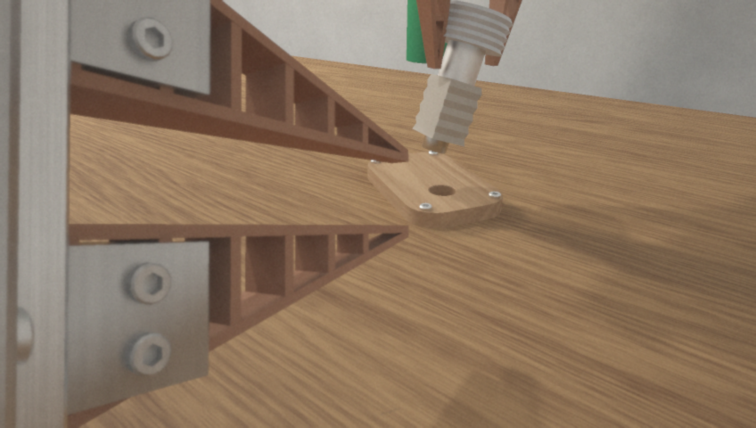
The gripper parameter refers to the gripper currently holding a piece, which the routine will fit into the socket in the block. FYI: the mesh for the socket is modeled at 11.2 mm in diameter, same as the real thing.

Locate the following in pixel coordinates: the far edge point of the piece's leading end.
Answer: (433, 148)
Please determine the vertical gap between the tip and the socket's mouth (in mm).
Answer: 17.3 mm
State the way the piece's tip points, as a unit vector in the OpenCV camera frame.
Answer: [-0.28, 0.92, 0.27]
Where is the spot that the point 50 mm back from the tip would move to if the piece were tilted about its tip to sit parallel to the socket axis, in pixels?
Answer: (440, 11)
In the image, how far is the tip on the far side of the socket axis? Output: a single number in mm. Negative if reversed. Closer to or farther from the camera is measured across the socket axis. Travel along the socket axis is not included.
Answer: -1.0
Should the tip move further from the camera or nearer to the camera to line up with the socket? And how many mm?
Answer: further, 1.0 mm
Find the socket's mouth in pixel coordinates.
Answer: (442, 190)
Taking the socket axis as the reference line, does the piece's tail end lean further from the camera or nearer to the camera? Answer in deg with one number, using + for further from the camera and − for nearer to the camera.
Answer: +12
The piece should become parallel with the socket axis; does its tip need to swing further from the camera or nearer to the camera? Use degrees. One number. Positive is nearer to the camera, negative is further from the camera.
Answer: -12
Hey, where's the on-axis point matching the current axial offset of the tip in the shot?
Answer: (444, 149)
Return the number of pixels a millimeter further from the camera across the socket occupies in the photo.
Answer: 1.0
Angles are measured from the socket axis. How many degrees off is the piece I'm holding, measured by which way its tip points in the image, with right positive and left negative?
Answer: -15°
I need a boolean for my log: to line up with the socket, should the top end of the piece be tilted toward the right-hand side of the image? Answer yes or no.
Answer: no
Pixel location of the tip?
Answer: (433, 150)
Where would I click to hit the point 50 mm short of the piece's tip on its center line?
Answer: (476, 18)
